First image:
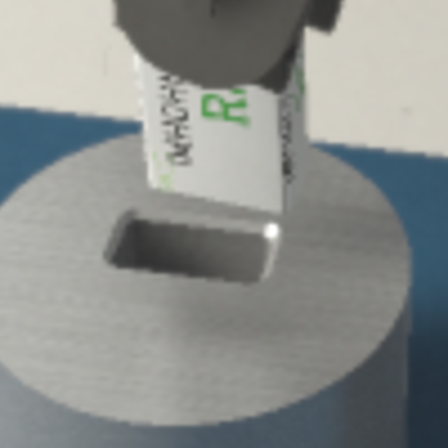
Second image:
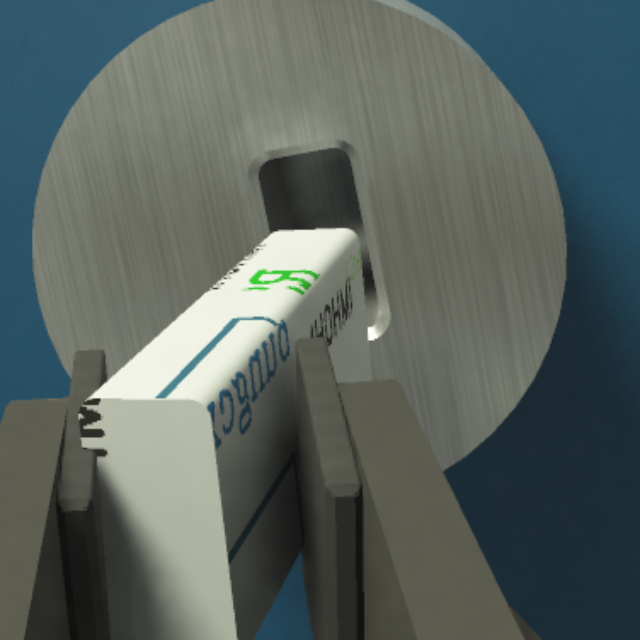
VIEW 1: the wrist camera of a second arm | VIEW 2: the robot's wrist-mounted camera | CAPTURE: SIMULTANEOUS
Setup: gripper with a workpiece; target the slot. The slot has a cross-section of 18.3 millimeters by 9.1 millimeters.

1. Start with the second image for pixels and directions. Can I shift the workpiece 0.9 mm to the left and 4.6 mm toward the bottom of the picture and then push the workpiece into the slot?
Not yet. That move goes the wrong way. Tilt the workpiece's back end 10 deg to the right and 2 deg toward the top of the picture, pivoting on its leading end. Turn it 6 deg anticlockwise, as seen from its back end. Move the workpiece 0.9 mm to the left and 4.6 mm toward the top of the picture. Then push it straight in.
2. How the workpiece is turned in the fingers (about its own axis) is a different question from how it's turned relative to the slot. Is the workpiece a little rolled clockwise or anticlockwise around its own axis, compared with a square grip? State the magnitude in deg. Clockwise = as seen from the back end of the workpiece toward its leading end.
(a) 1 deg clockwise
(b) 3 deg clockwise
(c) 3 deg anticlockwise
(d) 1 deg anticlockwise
c
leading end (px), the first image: (229, 174)
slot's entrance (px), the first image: (192, 245)
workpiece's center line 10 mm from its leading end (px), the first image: (224, 115)
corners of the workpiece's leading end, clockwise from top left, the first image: (170, 133), (312, 161), (291, 215), (146, 186)
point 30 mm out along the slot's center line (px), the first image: (186, 40)
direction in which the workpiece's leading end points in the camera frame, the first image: [-0.01, 0.77, 0.63]
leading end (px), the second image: (320, 325)
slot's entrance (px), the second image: (318, 246)
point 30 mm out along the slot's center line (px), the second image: (297, 331)
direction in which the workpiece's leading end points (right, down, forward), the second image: [0.34, -0.21, 0.92]
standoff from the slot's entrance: 11.6 mm
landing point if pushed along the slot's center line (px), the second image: (327, 293)
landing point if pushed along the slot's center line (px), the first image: (231, 250)
